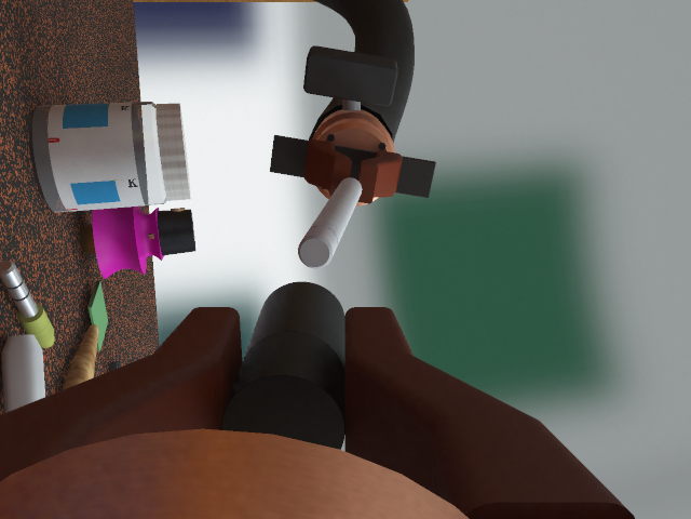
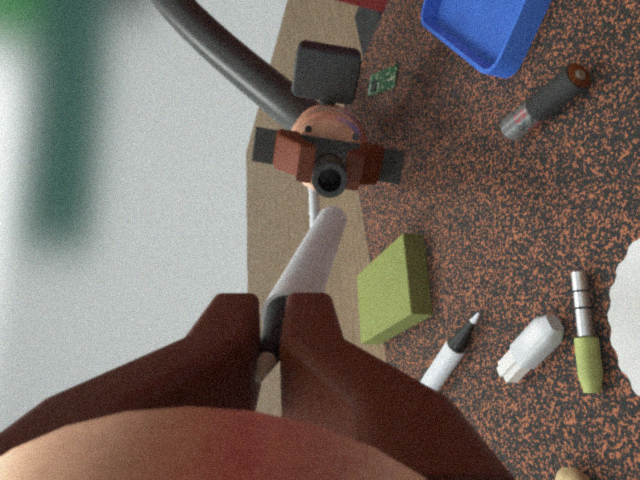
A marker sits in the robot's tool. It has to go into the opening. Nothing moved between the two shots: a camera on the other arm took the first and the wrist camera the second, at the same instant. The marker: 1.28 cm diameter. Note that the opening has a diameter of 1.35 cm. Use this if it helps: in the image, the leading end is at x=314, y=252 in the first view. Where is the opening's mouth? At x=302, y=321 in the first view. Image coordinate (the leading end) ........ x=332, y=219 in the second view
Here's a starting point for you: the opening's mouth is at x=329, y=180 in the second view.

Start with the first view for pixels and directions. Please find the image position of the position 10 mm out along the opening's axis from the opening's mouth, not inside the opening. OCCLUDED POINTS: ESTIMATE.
x=305, y=305
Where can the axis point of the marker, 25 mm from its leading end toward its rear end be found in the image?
x=325, y=233
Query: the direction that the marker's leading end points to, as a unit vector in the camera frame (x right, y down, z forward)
[-0.12, 0.32, -0.94]
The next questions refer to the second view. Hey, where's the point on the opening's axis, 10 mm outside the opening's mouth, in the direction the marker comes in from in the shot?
x=330, y=183
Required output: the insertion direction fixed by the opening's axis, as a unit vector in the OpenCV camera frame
[0.00, -0.29, 0.96]
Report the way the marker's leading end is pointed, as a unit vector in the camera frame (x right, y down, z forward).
[0.12, -0.25, 0.96]
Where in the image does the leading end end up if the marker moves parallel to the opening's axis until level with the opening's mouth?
x=329, y=188
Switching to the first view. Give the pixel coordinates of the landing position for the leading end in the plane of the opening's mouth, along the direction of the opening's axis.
x=299, y=338
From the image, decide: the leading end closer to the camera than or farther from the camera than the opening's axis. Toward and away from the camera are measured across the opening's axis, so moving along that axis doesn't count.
farther
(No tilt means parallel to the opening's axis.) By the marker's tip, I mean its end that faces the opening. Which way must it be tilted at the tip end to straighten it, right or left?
right
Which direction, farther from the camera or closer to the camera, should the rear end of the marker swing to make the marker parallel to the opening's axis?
farther
